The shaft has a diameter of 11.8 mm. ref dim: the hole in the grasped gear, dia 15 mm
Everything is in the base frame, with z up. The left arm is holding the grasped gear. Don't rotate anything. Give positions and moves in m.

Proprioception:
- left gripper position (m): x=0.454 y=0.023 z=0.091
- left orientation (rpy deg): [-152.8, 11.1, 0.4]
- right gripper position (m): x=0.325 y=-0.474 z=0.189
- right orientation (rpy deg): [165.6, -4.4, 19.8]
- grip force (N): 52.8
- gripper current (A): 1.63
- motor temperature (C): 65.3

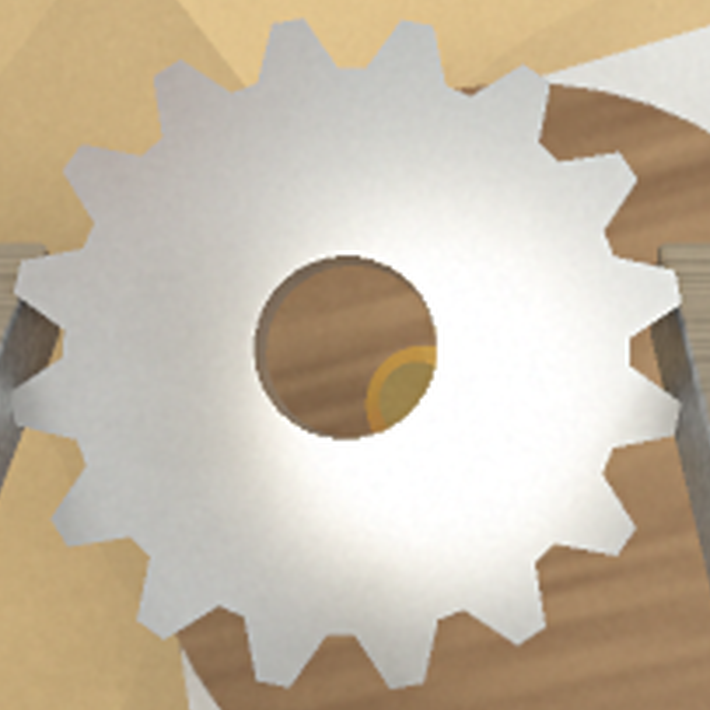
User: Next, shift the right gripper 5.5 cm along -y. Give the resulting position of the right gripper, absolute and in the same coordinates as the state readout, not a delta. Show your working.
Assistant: Now at x=0.325 y=-0.474 z=0.189
Move by x=0.000 y=-0.055 z=0.000
x: 0.325 + 0.000 = 0.325
y: -0.474 - 0.055 = -0.529
z: 0.189 + 0.000 = 0.189
Answer: x=0.325 y=-0.529 z=0.189
